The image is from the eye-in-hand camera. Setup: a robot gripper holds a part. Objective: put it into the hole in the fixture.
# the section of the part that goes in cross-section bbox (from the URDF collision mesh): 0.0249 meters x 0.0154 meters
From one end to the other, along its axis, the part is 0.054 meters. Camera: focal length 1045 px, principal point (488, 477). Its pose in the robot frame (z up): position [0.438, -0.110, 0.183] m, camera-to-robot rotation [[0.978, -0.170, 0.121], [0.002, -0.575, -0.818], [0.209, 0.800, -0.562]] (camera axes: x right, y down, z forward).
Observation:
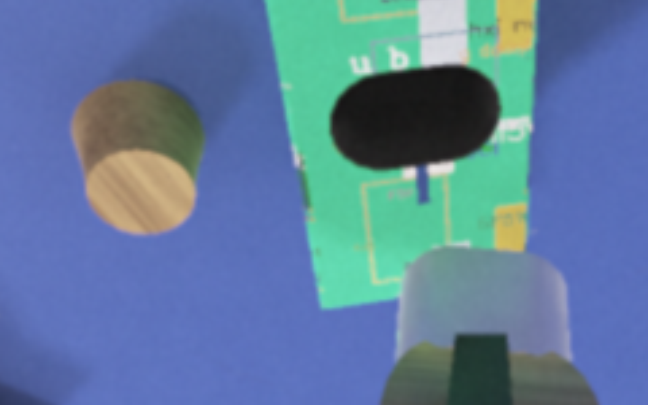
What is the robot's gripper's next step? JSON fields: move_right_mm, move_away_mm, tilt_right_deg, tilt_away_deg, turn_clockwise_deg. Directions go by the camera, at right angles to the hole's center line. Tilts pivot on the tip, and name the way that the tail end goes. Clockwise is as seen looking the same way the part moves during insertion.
{"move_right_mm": -3.0, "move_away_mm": -9.6, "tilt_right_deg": 12, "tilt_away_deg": 3, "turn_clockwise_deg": -7}

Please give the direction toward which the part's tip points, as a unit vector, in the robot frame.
[0.21, -0.02, -0.98]

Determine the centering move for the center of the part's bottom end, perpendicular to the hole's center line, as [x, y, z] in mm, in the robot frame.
[-4.7, 8.9, 0.0]

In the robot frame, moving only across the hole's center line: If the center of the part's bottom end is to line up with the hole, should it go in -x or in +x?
-x

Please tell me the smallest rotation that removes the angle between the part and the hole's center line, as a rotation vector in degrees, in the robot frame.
[1, 12, 0]
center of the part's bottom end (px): (483, 285)
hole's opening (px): (416, 119)
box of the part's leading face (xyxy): [406, 245, 561, 321]
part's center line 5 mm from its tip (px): (483, 308)
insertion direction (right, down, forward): [-0.21, -0.80, 0.56]
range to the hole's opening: 17.7 cm
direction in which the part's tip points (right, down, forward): [0.00, -0.81, 0.59]
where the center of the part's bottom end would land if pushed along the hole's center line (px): (447, 161)
